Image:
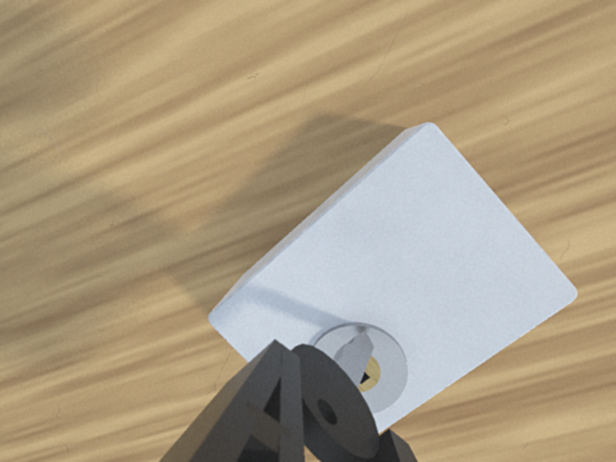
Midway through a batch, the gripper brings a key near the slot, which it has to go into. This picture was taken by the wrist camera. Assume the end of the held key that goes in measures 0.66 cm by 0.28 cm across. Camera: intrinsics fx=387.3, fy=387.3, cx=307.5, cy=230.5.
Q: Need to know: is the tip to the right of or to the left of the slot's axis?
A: right
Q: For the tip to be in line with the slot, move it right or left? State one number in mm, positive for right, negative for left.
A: -1.7
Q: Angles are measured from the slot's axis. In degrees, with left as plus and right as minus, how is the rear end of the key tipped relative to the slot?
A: +9°
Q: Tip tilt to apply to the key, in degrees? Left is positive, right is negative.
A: +9°
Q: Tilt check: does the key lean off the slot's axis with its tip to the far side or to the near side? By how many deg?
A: far side, 13 degrees
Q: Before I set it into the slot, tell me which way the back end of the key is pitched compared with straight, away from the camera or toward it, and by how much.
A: Toward the camera by 13°
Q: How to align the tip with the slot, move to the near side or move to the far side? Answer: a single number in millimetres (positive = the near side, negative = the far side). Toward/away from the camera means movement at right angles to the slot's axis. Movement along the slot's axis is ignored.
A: -11.3
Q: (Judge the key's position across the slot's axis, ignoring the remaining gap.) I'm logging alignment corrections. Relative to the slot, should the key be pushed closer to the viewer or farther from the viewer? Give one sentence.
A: It should be pushed farther from the viewer.
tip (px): [362, 337]
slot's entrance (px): [357, 371]
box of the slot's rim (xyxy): [343, 358, 370, 384]
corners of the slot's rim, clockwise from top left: [343, 365], [352, 358], [370, 377], [361, 384]
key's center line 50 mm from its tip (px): [311, 432]
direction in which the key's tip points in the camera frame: [0.27, 0.01, 0.96]
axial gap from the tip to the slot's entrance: 2.2 mm
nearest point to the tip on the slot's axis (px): [357, 376]
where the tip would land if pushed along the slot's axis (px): [362, 333]
